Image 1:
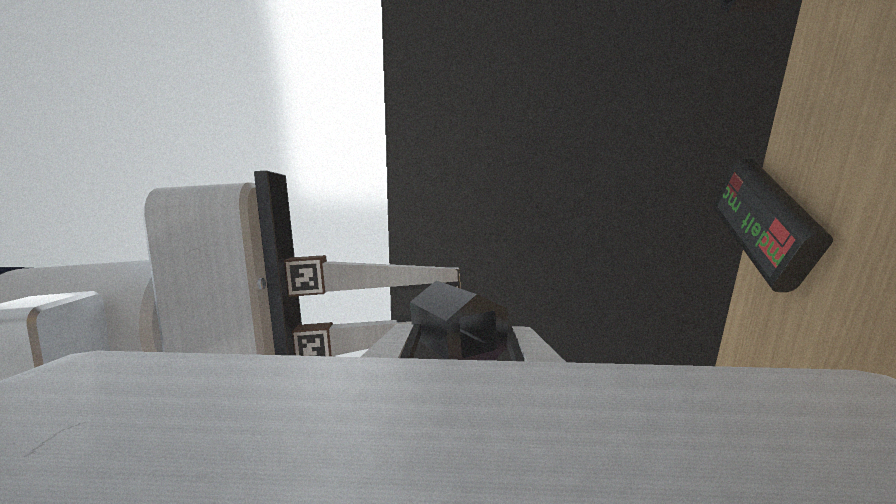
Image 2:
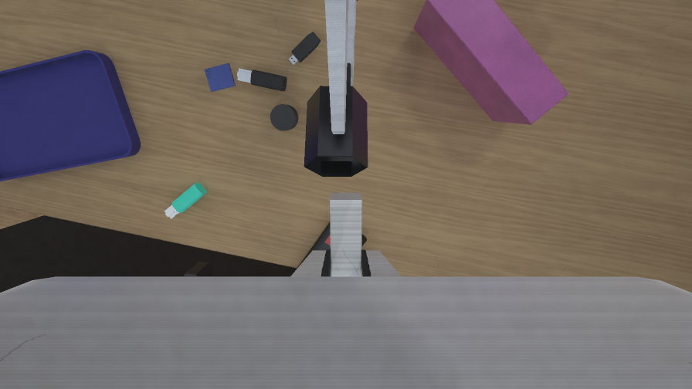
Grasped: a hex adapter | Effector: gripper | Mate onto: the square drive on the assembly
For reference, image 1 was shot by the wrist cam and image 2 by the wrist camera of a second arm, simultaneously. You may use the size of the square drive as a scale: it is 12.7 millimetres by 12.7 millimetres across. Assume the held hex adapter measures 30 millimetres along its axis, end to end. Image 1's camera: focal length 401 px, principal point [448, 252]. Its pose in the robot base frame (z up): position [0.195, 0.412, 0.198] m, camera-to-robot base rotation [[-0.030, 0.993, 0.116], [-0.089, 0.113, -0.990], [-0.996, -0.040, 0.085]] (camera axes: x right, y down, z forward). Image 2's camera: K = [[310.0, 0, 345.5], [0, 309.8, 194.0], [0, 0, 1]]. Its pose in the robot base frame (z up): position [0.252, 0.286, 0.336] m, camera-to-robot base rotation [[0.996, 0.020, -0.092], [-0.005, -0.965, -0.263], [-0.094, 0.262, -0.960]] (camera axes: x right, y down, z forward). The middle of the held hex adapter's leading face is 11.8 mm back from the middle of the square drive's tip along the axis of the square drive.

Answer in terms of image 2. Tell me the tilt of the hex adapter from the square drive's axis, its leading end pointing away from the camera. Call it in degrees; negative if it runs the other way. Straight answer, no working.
-29
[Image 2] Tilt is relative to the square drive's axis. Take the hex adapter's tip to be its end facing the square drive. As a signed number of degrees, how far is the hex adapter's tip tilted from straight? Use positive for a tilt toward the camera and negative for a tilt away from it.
+29°
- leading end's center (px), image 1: [438, 313]
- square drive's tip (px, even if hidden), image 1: [440, 315]
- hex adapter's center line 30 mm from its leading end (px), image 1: [478, 333]
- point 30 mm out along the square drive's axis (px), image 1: [435, 339]
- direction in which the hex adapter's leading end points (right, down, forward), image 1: [-0.45, -0.08, 0.89]
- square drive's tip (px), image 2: [346, 196]
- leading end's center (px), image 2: [335, 167]
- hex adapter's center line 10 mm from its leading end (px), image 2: [336, 144]
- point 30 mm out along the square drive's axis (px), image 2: [346, 120]
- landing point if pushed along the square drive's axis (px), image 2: [336, 196]
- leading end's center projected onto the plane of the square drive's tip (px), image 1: [439, 305]
